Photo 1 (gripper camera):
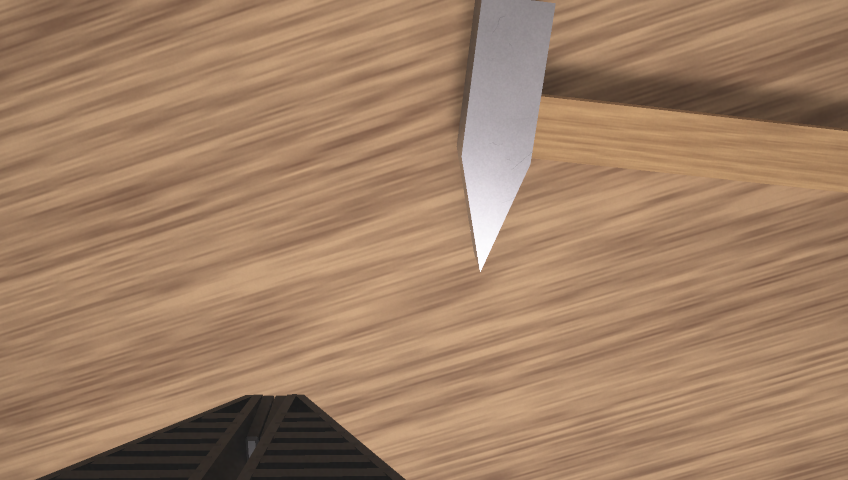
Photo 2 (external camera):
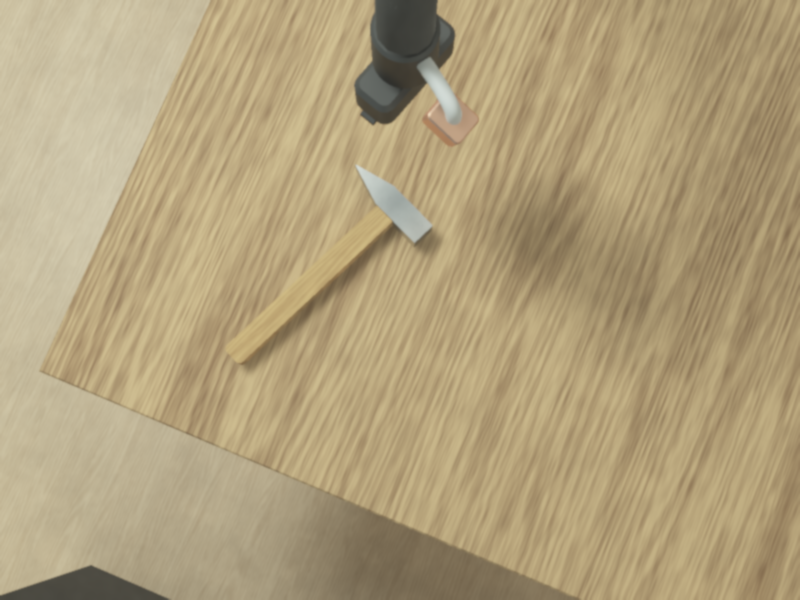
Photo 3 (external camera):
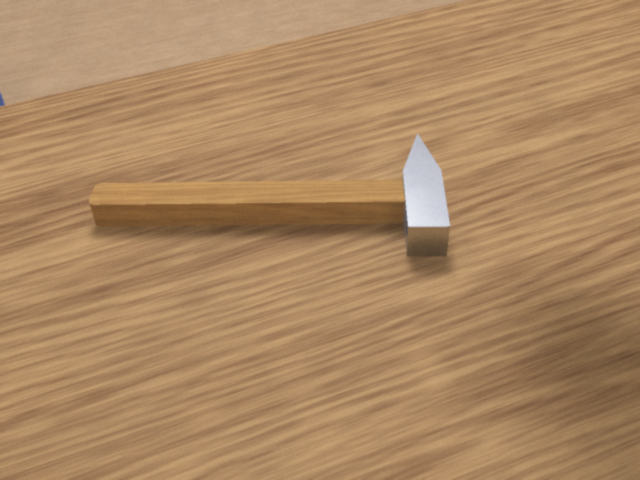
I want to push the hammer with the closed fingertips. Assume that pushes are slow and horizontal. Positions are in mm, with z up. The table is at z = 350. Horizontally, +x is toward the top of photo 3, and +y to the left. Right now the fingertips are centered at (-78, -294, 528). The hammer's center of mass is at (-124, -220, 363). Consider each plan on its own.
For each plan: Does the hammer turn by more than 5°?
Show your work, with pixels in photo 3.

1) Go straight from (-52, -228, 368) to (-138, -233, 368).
Center of mass: (401, 201)
Path: (404, 137) to (421, 208)
Looking along the push, its line passes 12 mm left of the center of mass.
Pushing on the left turns it clockwise.
Answer: Yes.

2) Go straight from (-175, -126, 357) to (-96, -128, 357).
Center of mass: (401, 201)
Path: (269, 259) to (276, 186)
Looking along the push, its line passes 93 mm left of the center of mass.
Pushing on the left turns it clockwise.
Answer: Yes.

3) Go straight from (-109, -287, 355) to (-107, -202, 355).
Center of mass: (401, 201)
Path: (489, 194) to (374, 196)
Looking along the push, its line passes 16 mm right of the center of mass.
Pushing on the right turns it counterclockwise.
Answer: Yes.

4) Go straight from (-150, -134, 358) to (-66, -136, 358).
Center of mass: (401, 201)
Path: (281, 233) to (287, 162)
Looking along the push, its line passes 86 mm left of the center of mass.
Pushing on the left turns it clockwise.
Answer: Yes.

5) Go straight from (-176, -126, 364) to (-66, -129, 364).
Center of mass: (401, 201)
Path: (268, 253) to (278, 156)
Looking along the push, its line passes 92 mm left of the center of mass.
Pushing on the left turns it clockwise.
Answer: Yes.

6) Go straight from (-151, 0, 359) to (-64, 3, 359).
Center of mass: (401, 201)
Path: (92, 238) to (113, 163)
Looking along the push, its line passes 221 mm left of the center of mass.
Pushing on the left turns it clockwise.
Answer: Yes.
